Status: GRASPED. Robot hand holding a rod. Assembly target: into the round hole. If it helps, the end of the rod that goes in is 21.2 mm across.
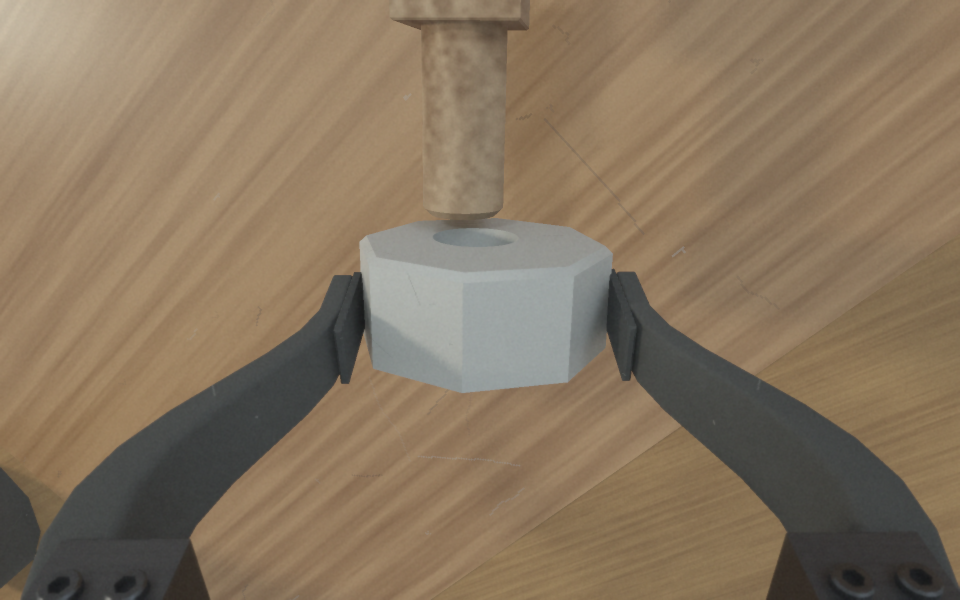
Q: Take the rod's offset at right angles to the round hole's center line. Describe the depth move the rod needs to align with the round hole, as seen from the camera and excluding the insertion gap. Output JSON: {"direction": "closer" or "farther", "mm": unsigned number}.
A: {"direction": "closer", "mm": 12}
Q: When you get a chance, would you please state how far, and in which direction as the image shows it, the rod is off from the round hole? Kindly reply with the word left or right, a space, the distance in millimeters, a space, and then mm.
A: left 3 mm
